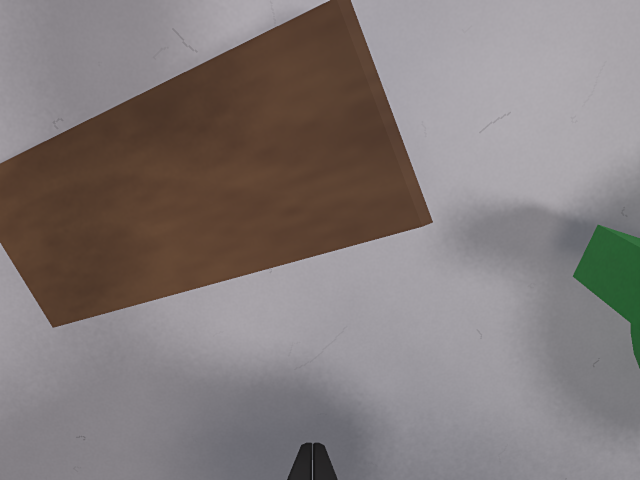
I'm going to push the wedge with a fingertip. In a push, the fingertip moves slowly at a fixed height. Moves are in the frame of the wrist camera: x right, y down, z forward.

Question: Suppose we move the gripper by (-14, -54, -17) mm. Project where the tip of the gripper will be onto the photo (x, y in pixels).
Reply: (245, 222)

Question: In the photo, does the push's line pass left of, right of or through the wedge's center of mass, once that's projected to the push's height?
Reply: Through it

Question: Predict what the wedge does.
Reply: It slides along with almost no turn.
